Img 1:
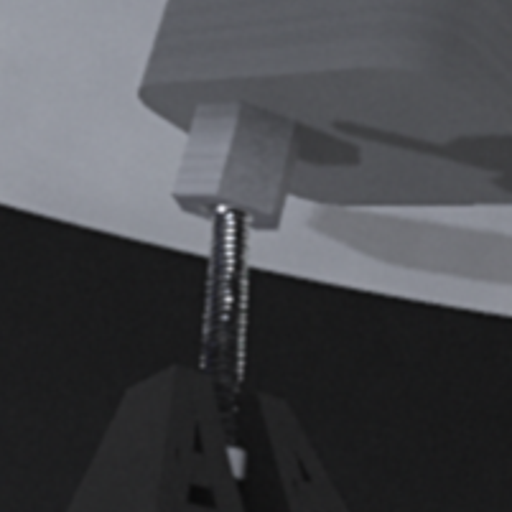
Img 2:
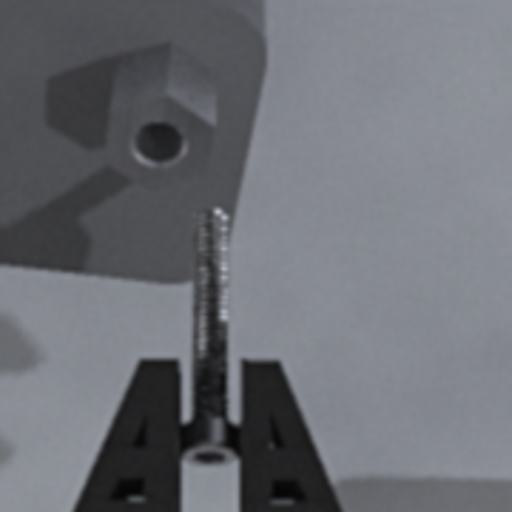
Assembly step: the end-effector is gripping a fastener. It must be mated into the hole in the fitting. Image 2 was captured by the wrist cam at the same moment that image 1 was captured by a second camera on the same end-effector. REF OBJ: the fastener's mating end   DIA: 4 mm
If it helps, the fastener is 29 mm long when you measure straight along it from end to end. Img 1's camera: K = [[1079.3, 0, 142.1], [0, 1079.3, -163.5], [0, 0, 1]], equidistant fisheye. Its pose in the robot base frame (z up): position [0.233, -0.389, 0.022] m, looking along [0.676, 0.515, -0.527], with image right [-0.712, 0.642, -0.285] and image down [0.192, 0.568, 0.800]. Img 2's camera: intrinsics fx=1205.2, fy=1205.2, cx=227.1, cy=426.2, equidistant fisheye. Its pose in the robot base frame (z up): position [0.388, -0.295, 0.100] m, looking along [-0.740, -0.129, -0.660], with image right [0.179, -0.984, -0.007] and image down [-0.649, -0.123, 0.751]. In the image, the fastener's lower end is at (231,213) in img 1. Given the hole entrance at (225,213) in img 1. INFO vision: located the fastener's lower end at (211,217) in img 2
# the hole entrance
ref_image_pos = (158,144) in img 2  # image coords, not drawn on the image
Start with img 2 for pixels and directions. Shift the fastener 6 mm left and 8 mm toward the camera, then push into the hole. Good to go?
No. Tilt the fastener's tail end 18° toward the camera, pivoting on its tip. Then make that move, and slide it straight in.
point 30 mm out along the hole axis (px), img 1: (148,471)
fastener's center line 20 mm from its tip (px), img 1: (219,397)
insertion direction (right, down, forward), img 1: [0.29, -0.80, 0.53]
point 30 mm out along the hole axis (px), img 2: (142,337)
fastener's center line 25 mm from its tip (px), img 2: (209,423)
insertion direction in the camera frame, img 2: [0.01, -0.75, 0.66]
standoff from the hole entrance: 2 mm
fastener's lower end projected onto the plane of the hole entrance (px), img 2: (211,204)
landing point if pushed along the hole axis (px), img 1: (237,192)
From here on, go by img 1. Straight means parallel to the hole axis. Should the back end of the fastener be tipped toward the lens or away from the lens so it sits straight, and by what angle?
Away from the lens, 14°
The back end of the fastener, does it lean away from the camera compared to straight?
No
